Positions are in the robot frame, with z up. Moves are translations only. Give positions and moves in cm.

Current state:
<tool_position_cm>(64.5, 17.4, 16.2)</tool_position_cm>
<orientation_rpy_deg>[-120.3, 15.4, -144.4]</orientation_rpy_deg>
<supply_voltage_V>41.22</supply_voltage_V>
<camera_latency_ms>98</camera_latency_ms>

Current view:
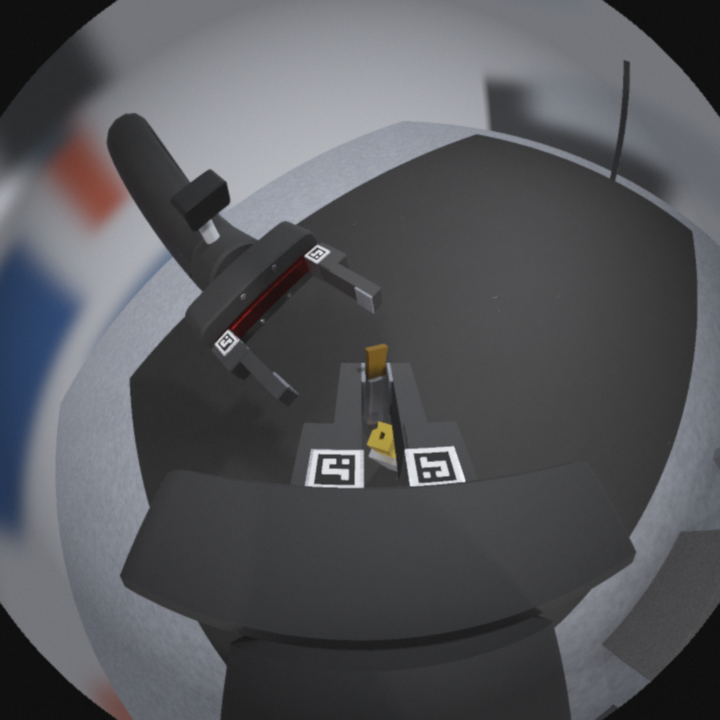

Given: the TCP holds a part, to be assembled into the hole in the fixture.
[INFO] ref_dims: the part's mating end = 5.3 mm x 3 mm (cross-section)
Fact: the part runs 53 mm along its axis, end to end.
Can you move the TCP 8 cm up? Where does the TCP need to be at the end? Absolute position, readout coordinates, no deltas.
(64.5, 17.4, 24.2)
